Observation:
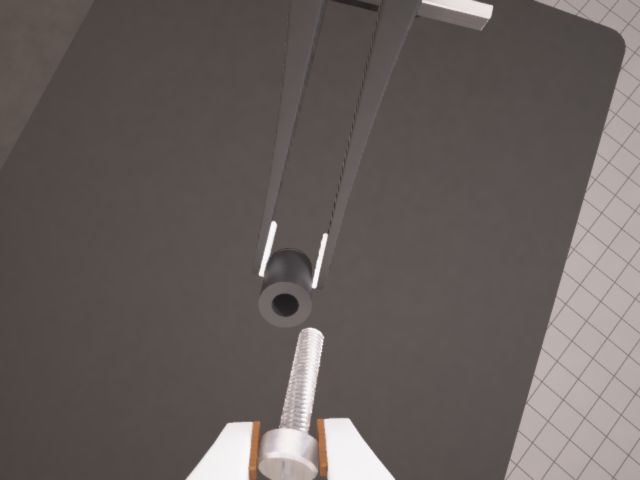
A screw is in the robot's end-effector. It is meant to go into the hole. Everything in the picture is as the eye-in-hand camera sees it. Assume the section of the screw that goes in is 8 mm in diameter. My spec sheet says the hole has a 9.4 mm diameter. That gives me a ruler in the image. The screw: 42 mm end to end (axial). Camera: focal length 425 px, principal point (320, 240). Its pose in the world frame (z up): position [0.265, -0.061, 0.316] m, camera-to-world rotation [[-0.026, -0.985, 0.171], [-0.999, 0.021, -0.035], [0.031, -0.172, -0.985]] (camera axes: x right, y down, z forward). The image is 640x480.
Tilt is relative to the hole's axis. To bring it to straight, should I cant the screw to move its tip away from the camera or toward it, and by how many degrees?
Tip away from the camera, 14.4°

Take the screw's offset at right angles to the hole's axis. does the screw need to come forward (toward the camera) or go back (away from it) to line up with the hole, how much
forward, 3 mm

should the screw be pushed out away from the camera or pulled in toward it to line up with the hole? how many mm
pulled in toward the camera, 3 mm

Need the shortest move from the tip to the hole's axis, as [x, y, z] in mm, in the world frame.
[3.2, 9.1, 1.8]

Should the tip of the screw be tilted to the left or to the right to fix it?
The tip should be tilted to the left.

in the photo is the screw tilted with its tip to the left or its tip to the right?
right

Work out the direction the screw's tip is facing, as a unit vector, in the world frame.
[0.72, -0.17, -0.67]

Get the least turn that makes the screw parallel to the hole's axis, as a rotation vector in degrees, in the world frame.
[7, 14, 4]
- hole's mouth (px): (285, 305)
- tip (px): (311, 335)
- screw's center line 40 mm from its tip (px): (288, 461)
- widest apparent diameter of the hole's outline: 27 px
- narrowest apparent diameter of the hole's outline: 23 px
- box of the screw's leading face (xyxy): [299, 327, 323, 343]
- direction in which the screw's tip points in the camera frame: [0.13, -0.60, 0.79]
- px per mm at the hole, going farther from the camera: 2.5
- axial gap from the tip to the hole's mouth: 13 mm
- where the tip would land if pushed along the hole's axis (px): (311, 313)
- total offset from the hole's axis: 10 mm
